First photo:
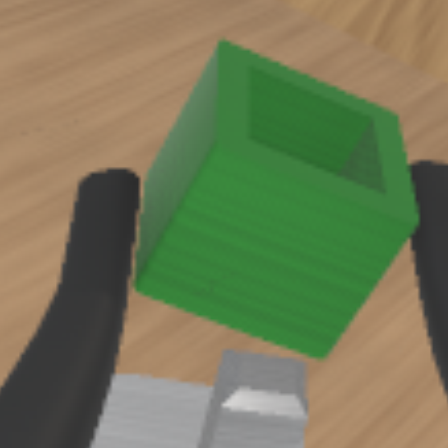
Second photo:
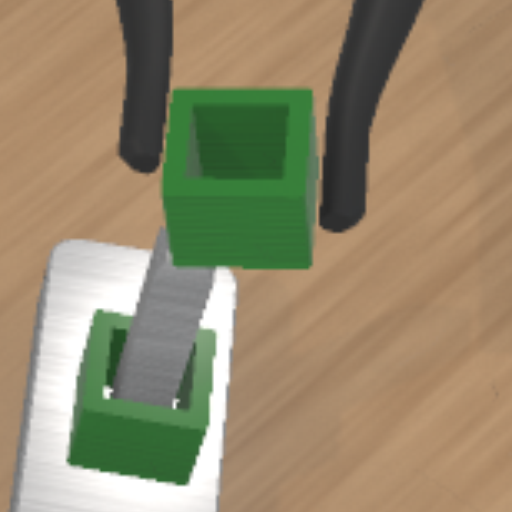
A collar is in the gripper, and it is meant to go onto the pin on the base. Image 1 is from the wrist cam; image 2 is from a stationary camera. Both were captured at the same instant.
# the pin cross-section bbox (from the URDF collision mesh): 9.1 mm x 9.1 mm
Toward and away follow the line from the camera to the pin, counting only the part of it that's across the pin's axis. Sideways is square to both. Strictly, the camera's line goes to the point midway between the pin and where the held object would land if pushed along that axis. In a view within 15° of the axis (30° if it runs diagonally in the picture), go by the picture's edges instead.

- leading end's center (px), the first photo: (231, 265)
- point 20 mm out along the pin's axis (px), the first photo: (310, 225)
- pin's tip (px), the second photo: (188, 248)
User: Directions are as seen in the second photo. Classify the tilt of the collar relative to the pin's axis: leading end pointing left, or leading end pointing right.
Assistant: right
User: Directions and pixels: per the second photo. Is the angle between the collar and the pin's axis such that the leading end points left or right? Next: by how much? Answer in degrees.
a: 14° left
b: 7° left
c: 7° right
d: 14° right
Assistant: d
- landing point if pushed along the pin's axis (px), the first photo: (208, 355)
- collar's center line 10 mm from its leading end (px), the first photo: (275, 192)
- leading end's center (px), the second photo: (245, 215)
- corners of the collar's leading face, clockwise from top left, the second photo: (182, 161), (319, 162), (311, 270), (171, 268)
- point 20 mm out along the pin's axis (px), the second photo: (212, 172)
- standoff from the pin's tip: 12.6 mm
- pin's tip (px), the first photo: (267, 373)
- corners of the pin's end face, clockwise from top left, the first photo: (240, 350), (294, 358), (296, 395), (240, 387)
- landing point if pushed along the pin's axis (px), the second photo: (229, 262)
